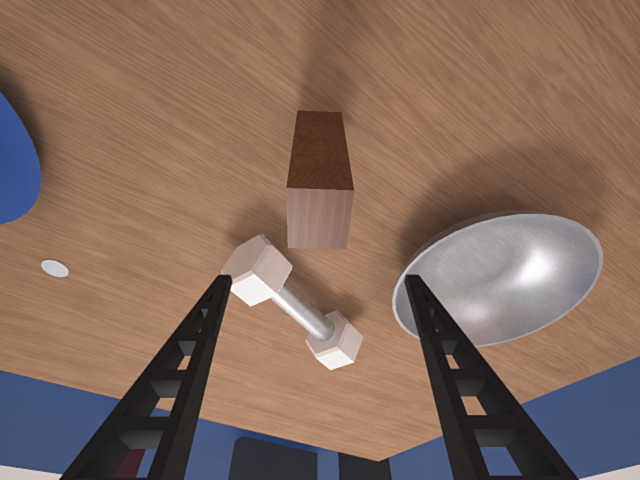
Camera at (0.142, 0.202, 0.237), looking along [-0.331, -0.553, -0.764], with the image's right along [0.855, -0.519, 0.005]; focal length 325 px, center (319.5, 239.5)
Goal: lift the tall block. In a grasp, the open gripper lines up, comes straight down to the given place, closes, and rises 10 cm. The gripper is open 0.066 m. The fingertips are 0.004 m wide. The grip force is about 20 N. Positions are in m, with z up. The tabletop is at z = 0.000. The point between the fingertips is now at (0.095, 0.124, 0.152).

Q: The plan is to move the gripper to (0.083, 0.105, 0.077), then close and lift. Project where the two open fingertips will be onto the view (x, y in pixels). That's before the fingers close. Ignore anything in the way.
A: (263, 212) and (372, 212)

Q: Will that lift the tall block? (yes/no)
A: yes

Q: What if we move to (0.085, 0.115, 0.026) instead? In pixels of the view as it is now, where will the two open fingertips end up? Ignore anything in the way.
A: (266, 159) and (359, 159)

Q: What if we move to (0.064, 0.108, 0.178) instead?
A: (185, 384) and (359, 383)

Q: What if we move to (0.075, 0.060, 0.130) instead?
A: (289, 328) and (406, 328)

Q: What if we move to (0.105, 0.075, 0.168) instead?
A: (321, 368) and (479, 368)
